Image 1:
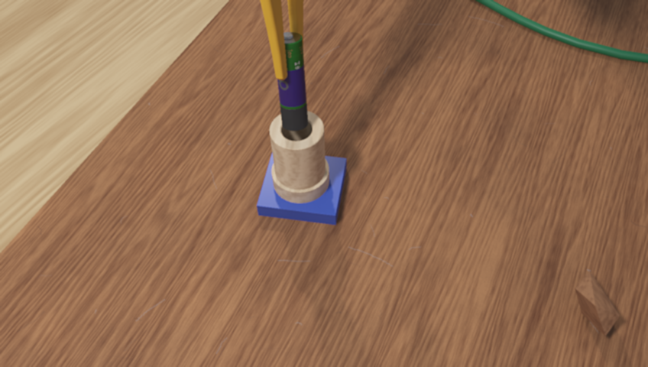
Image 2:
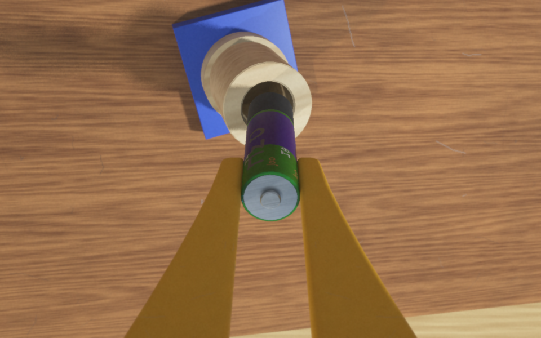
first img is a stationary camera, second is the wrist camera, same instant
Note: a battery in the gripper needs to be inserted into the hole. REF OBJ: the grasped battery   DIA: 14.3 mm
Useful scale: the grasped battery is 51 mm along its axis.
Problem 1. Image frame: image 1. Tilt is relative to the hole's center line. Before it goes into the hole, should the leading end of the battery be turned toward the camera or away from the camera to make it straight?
away
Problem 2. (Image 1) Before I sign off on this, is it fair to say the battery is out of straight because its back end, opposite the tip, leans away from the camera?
Yes
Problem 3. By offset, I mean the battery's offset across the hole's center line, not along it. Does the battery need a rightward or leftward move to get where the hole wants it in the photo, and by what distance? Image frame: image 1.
Rightward, 0.7 mm
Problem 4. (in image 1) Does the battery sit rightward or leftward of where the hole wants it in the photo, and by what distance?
Leftward, 0.7 mm
